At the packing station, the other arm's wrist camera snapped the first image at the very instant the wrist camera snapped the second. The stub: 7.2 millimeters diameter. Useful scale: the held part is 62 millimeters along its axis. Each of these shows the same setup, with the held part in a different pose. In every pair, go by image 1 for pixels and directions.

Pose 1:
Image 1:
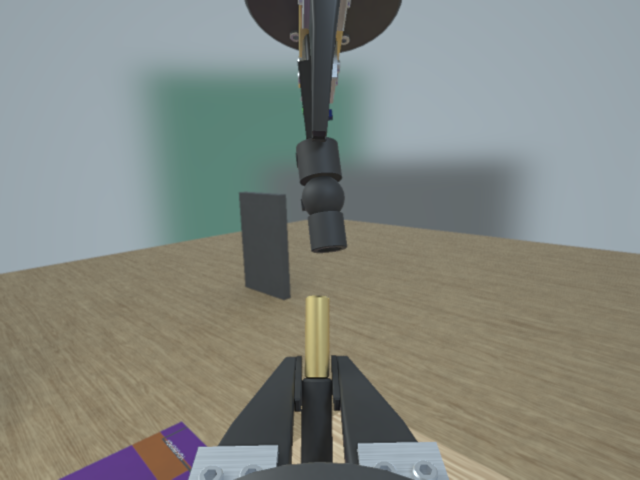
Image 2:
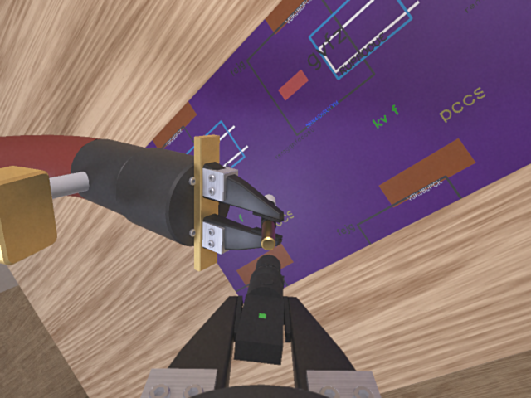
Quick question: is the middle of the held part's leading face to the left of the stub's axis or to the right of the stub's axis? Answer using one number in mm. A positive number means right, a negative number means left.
3.7
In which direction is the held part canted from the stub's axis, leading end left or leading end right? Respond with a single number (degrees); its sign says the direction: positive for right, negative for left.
7
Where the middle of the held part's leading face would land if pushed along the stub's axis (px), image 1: [329, 296]

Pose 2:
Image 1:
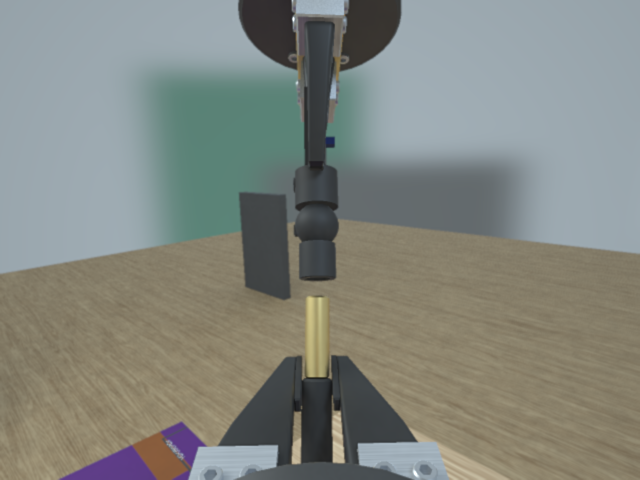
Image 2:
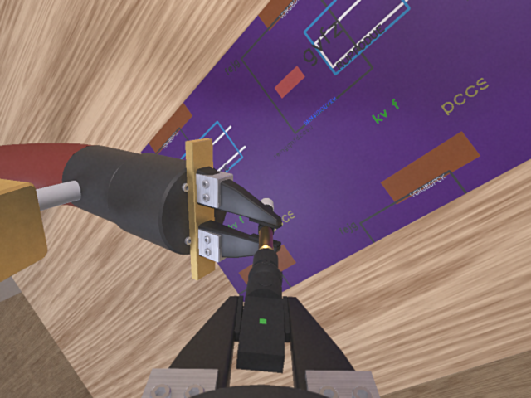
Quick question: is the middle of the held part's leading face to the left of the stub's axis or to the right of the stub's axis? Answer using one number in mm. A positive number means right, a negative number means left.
0.1
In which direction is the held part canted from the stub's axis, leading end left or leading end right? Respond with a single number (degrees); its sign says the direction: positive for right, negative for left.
1
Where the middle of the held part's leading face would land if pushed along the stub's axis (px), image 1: [317, 296]

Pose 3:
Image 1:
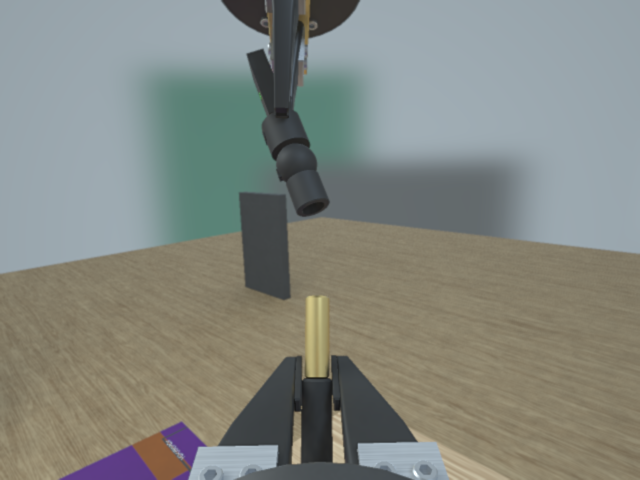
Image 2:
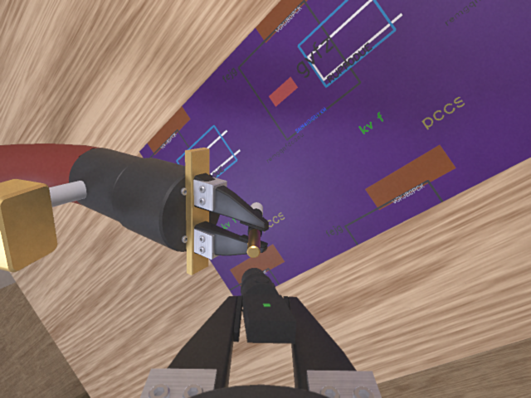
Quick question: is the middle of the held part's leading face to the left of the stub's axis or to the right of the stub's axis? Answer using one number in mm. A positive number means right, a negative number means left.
-1.4
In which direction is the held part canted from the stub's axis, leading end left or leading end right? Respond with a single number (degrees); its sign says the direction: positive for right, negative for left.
20
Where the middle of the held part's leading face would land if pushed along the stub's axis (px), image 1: [312, 297]

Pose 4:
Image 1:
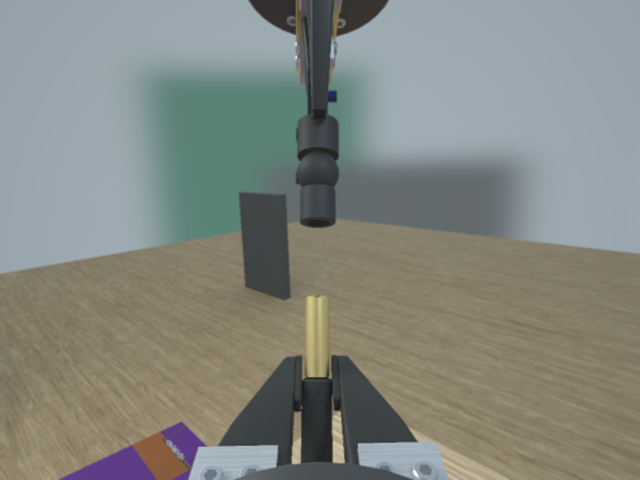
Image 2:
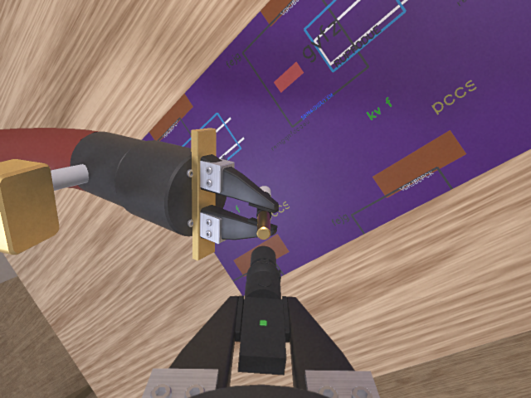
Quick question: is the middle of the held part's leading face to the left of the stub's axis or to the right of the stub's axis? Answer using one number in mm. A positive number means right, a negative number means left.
0.0
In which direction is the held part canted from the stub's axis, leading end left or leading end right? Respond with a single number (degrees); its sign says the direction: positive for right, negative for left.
0
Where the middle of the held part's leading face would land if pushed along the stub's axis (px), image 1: [317, 296]
